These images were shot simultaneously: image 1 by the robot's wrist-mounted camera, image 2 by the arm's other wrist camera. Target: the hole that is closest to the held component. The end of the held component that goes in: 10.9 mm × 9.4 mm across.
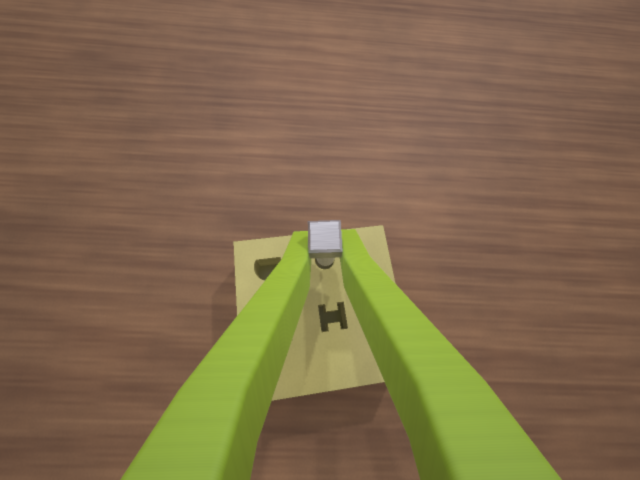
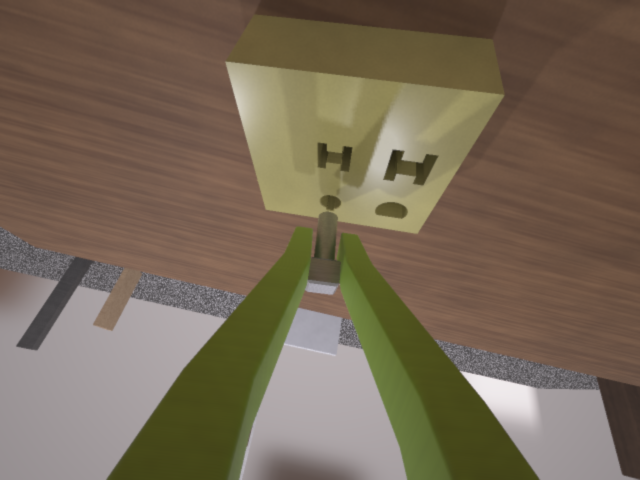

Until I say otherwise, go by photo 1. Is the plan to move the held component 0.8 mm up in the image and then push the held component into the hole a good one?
Not yet. Swing the held component's tail end 5° right, pivoting on its tip. Turn it 6° counterclockwise, as seen from its tail end. Then make that move, and guide it straight in.
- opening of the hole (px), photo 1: (324, 259)
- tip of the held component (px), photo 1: (325, 256)
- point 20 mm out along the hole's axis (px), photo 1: (327, 250)
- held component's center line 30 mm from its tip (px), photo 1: (324, 240)
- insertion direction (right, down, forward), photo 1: [-0.06, 0.29, 0.95]
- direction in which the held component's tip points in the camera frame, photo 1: [0.03, 0.29, 0.96]
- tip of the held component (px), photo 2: (328, 216)
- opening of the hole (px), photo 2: (330, 202)
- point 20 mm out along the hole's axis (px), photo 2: (323, 236)
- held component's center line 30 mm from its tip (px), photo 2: (322, 274)
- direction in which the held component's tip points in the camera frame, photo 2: [0.09, -0.87, 0.48]
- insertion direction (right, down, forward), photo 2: [0.18, -0.86, 0.48]
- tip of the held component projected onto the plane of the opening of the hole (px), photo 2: (331, 201)
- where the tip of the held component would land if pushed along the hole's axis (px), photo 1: (324, 261)
